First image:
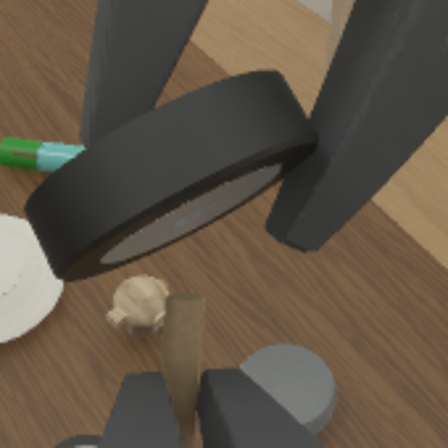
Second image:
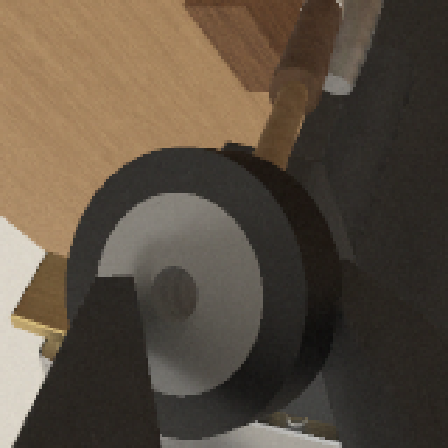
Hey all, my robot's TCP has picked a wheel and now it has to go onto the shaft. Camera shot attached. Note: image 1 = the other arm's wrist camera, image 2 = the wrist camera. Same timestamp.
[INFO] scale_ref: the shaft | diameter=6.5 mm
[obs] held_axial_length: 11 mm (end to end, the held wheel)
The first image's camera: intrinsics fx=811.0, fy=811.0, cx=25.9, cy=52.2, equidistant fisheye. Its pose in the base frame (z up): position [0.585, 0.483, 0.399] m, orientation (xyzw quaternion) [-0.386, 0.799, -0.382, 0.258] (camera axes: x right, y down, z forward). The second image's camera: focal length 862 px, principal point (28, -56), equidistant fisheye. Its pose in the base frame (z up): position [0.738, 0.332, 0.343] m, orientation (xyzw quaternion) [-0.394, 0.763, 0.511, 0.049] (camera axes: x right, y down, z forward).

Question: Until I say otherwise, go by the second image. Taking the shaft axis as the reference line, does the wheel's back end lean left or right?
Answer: left

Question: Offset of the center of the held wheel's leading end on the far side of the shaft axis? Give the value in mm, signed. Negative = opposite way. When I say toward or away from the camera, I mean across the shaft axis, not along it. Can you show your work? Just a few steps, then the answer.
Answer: The second image: leading end at (218, 288), shaft at (253, 201)
The first image: leading end at (192, 217), shaft at (185, 296)
Let g be the gap along the axis, d the offset away from the second image's camera, and s the offset to the right in the second image
s ≈ 0.0 mm
In the second image it looks 14.8 mm out along the axis: 0.5 g + 0.87 d = 14.8
In the first image it looks 11.7 mm out along the axis: 0.98 g - 0.22 d + 0.01 s = 11.7
Solving: g = 14.0 mm, d = 9.0 mm
Answer: 9.0

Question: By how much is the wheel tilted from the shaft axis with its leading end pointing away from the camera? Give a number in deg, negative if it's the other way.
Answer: 17

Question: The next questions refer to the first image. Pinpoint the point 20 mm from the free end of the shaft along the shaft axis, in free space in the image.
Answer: (192, 172)

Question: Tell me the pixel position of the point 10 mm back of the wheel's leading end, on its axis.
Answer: (161, 158)

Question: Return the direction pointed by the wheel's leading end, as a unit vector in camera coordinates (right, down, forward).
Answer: [0.41, 0.83, -0.39]

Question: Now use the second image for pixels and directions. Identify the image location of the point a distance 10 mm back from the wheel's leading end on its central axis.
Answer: (179, 294)

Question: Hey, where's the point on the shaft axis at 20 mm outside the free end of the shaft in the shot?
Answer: (228, 264)

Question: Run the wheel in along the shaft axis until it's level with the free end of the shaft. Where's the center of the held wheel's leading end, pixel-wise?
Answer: (236, 243)

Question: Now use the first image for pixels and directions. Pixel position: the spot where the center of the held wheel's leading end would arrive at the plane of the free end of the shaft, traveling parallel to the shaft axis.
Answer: (186, 309)
